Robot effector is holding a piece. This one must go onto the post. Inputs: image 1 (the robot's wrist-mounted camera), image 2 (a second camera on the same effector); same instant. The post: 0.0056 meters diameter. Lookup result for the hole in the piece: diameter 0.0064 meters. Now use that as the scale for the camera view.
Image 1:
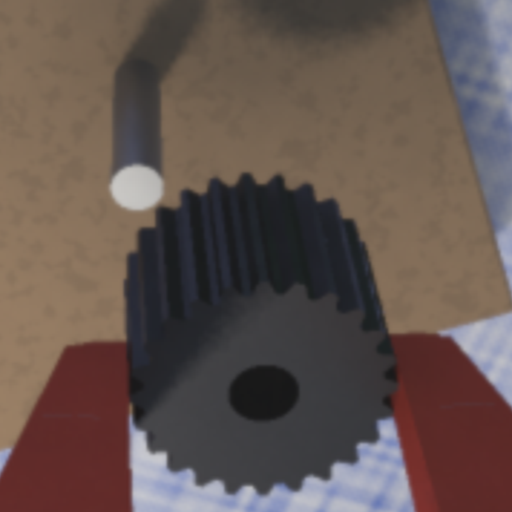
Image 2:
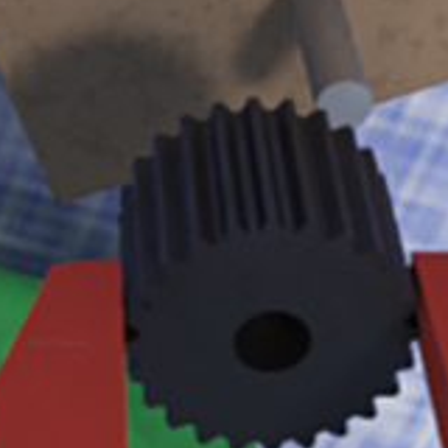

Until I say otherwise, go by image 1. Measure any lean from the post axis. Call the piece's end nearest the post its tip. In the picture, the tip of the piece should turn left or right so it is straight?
right

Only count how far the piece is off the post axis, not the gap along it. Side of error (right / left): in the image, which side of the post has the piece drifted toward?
Right

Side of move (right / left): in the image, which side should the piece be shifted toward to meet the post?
Left
